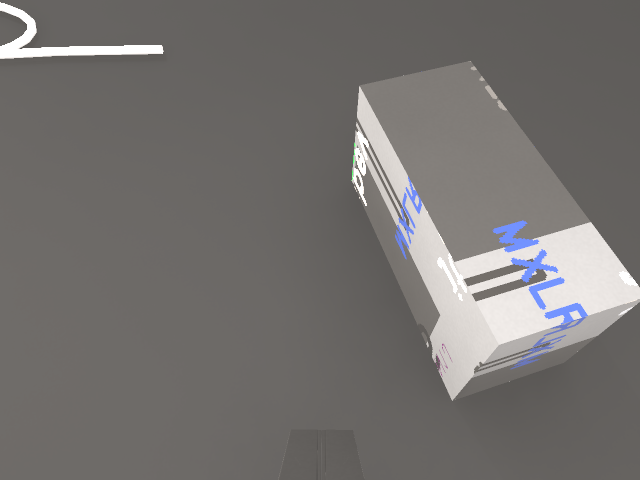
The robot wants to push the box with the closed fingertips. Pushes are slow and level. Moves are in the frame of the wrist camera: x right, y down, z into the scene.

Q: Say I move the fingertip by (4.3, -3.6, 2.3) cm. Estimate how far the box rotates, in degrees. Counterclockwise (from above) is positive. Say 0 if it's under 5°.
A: 29

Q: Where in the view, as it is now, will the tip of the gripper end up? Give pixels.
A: (479, 283)

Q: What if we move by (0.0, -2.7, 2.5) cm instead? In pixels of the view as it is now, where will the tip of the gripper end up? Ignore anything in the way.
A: (321, 317)

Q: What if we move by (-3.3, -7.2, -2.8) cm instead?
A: (129, 102)
